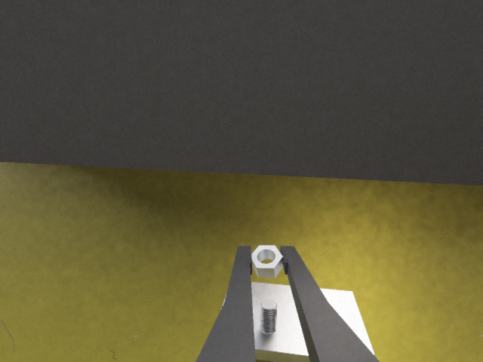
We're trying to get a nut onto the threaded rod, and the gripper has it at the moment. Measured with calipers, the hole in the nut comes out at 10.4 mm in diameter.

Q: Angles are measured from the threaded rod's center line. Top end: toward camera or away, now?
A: toward
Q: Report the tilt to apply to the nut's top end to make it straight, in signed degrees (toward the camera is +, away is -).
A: -20°
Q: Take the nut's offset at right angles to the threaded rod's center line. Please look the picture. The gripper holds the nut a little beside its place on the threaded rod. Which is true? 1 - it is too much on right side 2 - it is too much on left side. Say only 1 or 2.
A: 2
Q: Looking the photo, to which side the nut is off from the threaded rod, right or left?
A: Left
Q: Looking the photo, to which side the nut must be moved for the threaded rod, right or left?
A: Right
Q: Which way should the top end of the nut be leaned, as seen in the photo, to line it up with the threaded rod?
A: Right
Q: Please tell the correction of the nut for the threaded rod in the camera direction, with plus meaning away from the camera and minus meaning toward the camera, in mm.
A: -2.4 mm
